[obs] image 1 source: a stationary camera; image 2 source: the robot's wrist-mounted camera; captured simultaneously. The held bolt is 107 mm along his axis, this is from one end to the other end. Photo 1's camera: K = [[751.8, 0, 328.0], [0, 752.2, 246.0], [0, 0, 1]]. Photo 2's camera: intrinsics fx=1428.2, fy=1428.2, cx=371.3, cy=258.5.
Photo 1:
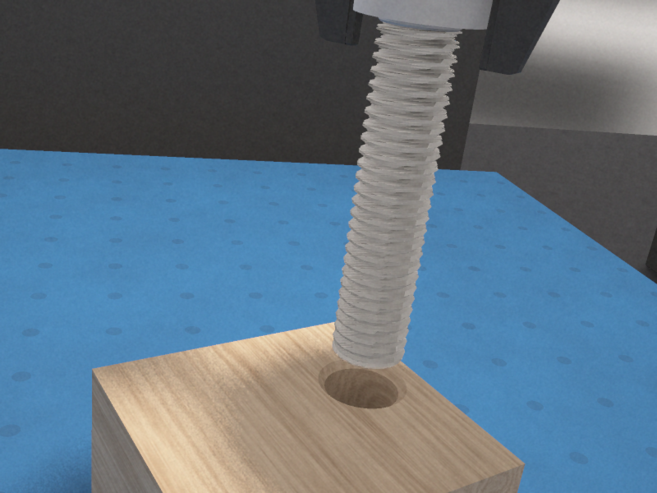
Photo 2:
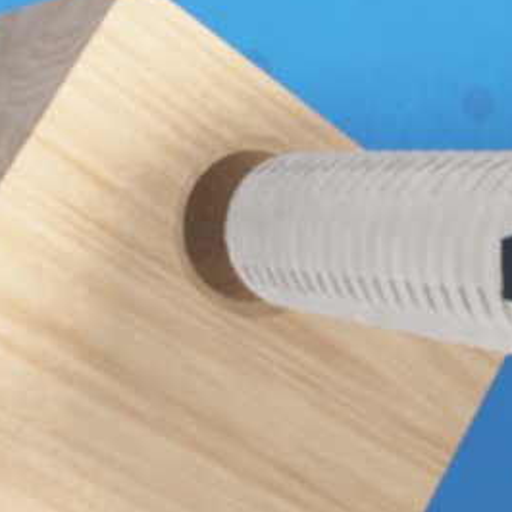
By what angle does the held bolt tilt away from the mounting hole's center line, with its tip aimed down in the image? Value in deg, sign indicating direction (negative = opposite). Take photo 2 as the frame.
0.0
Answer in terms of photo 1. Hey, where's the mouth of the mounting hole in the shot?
(362, 382)
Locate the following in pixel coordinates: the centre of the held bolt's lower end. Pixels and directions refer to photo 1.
(367, 351)
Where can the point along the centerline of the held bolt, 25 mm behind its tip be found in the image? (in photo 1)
(380, 266)
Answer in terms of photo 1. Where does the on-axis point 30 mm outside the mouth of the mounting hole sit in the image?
(378, 283)
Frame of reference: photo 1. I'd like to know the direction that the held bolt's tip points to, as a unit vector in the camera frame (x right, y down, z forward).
[-0.12, 0.92, 0.38]
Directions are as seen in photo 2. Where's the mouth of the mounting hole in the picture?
(259, 226)
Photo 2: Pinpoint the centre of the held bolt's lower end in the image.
(293, 229)
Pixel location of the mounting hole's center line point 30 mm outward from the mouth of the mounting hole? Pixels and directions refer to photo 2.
(374, 237)
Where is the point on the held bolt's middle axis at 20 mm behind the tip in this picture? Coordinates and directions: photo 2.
(372, 237)
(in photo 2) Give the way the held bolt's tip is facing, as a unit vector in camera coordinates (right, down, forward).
[-0.51, -0.06, 0.86]
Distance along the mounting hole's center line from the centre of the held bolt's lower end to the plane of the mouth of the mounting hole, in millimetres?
10 mm
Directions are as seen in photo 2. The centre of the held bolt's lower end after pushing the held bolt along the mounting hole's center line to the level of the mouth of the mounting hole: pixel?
(259, 226)
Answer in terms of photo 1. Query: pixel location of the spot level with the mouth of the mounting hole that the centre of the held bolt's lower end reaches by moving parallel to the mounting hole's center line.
(362, 382)
